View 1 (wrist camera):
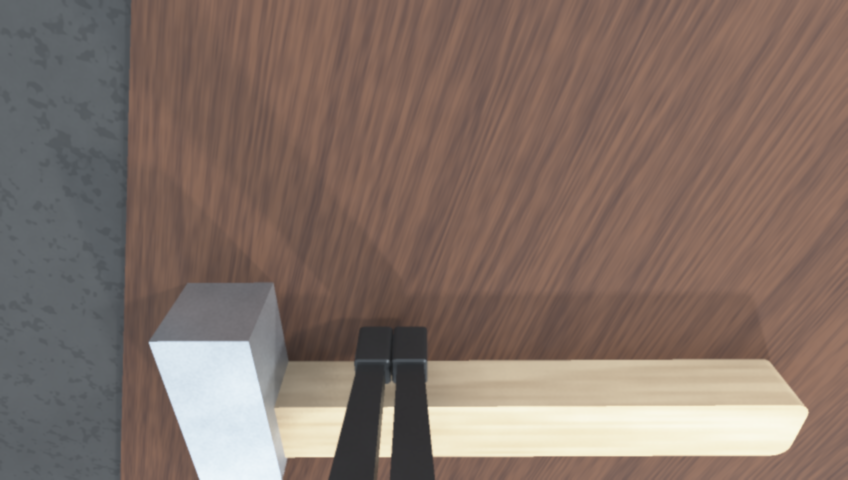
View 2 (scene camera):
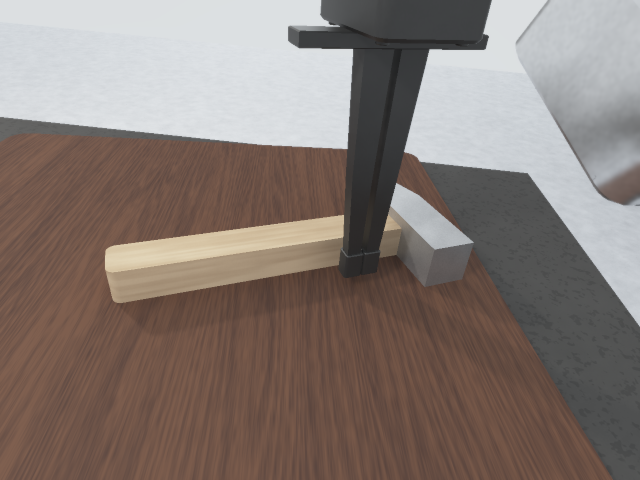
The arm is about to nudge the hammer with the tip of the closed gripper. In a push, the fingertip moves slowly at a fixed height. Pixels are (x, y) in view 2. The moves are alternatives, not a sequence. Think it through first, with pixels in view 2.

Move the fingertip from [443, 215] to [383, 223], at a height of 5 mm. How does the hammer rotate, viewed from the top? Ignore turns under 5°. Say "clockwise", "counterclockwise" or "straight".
Center of mass: [398, 229]
Looking along the push, its line passes 20 mm right of the center of mass.
Pushing on the right turns it counterclockwise.
Answer: counterclockwise

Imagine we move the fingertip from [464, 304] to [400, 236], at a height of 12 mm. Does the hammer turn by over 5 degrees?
Center of mass: [398, 229]
Looking along the push, its line passes 2 mm left of the center of mass.
That leaves almost no lever to turn it.
Answer: No

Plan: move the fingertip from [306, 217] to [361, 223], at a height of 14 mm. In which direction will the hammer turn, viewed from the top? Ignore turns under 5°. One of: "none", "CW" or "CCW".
Center of mass: [398, 229]
The line of the push goes through the center of mass.
The fingertip meets that side 64° from head-on, so it slides along it, and the force ends up right of the center of mass.
That turns it counterclockwise.
Answer: CCW

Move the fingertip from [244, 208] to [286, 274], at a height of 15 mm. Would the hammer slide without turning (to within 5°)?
Center of mass: [398, 229]
Looking along the push, its line passes 84 mm right of the center of mass.
Pushing on the right turns it counterclockwise.
Answer: No.

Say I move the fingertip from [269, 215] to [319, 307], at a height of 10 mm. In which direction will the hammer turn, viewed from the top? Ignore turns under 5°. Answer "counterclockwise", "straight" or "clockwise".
Center of mass: [398, 229]
Looking along the push, its line passes 72 mm right of the center of mass.
Pushing on the right turns it counterclockwise.
Answer: counterclockwise

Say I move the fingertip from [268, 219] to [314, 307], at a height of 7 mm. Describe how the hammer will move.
Center of mass: [398, 229]
Looking along the push, its line passes 73 mm right of the center of mass.
Pushing on the right turns it counterclockwise.
Answer: It slides, and turns counterclockwise by about 40° (seen from above).

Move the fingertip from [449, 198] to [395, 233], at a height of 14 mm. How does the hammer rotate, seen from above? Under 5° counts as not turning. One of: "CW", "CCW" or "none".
Center of mass: [398, 229]
Looking along the push, its line passes 2 mm left of the center of mass.
That leaves almost no lever to turn it.
Answer: none

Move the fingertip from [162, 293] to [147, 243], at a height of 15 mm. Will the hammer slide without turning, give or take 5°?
Center of mass: [398, 229]
Looking along the push, its line passes 144 mm left of the center of mass.
Pushing on the left turns it clockwise.
Answer: No.
